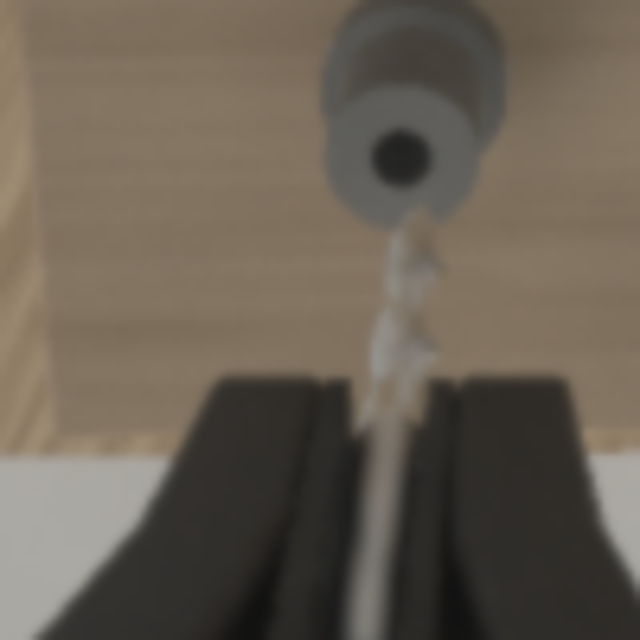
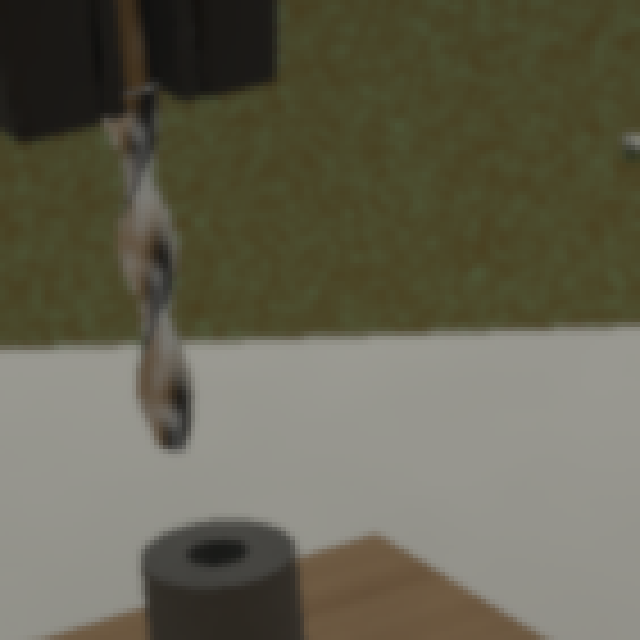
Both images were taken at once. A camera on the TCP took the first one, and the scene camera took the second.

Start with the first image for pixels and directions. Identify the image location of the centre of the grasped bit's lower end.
(421, 232)
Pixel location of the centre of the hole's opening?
(401, 158)
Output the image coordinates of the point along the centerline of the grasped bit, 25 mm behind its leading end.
(399, 390)
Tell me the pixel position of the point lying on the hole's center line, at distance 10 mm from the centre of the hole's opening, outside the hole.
(394, 205)
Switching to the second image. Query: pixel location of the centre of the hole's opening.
(217, 552)
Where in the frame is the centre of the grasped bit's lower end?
(170, 443)
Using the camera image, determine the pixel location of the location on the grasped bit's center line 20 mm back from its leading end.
(144, 221)
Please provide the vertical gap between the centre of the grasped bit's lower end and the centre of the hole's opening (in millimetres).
9.8
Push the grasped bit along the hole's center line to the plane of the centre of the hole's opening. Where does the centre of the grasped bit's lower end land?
(182, 549)
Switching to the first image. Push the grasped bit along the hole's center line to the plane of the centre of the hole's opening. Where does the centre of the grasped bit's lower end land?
(427, 186)
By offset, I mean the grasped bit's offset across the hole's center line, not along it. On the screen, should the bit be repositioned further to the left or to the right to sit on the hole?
It should be repositioned further to the left.
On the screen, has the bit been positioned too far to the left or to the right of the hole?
It has been positioned too far to the right.
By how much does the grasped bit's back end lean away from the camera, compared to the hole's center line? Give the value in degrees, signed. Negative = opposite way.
2.6
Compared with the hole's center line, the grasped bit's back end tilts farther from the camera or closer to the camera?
Farther
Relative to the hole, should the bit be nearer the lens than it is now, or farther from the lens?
Nearer
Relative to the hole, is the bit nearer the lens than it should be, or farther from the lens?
Farther
